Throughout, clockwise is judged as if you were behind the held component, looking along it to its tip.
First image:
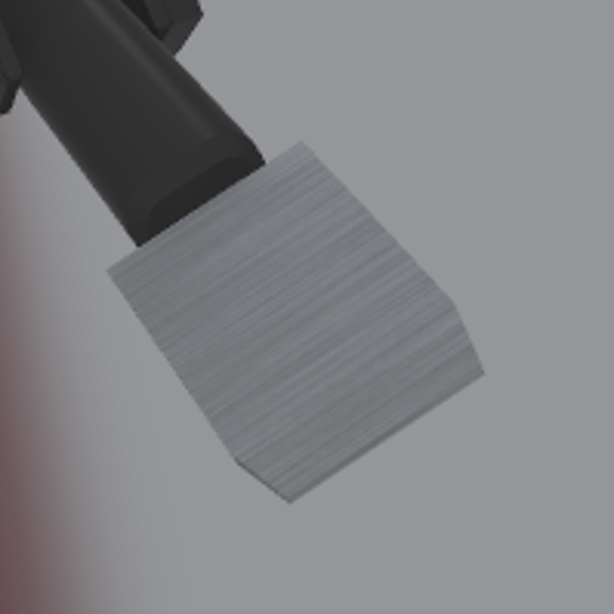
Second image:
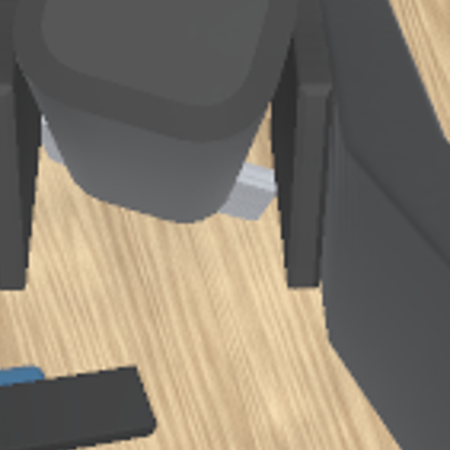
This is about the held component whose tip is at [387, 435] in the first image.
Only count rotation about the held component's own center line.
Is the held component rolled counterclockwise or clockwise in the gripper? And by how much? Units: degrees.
Clockwise, 17°
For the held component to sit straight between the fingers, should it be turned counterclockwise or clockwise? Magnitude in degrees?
Counterclockwise, 17°
